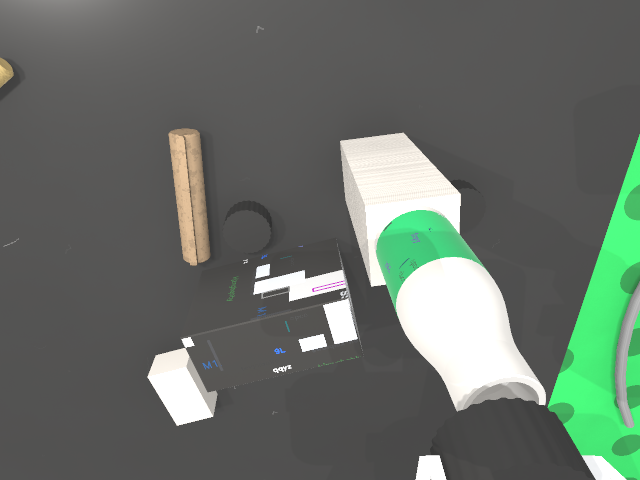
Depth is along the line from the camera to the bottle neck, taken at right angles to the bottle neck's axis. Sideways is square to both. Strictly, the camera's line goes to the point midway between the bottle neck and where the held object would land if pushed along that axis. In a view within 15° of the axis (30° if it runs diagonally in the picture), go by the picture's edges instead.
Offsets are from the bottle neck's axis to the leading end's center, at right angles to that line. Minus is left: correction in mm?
4.5 mm
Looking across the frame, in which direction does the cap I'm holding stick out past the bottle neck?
To the left.
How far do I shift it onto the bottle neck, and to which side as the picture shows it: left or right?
4.5 mm to the right
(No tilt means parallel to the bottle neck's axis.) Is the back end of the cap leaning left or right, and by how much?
Left, 3°
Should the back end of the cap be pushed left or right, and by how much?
Right, 3°
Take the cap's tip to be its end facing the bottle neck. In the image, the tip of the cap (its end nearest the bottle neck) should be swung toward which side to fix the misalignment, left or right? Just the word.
left
